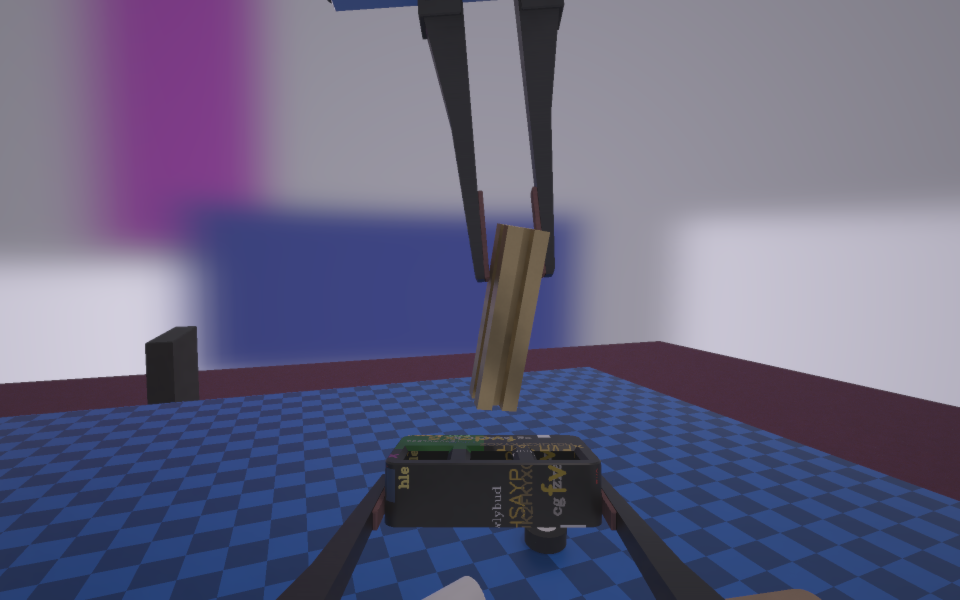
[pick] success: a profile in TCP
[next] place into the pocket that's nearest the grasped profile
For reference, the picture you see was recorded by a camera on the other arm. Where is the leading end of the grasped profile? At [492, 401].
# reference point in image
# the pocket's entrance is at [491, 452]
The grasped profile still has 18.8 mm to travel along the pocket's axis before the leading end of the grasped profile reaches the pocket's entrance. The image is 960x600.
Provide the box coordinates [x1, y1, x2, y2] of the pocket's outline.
[469, 446, 514, 458]

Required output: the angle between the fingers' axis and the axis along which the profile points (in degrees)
25

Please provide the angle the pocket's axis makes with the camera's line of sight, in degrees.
75

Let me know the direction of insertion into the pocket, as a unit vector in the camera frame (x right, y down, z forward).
[0.00, 1.00, -0.07]

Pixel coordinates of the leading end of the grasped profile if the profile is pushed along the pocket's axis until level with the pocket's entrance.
[492, 452]

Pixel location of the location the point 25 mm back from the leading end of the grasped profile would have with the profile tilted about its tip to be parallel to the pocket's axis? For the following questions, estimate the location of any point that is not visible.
[491, 335]

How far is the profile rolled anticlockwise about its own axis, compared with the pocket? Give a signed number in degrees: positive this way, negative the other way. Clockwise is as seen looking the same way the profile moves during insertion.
+14

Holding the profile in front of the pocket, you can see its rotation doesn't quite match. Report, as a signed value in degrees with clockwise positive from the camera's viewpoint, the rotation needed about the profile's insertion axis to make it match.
+14 degrees

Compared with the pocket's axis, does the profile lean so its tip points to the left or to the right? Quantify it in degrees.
10 degrees left

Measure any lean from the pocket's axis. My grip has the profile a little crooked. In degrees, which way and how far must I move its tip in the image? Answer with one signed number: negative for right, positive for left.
-10°

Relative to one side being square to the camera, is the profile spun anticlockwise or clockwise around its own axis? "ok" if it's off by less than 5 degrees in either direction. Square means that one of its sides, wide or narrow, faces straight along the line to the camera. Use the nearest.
anticlockwise

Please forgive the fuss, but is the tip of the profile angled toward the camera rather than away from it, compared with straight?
No

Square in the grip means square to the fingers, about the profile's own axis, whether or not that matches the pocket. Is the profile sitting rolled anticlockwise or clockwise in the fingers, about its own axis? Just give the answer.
anticlockwise
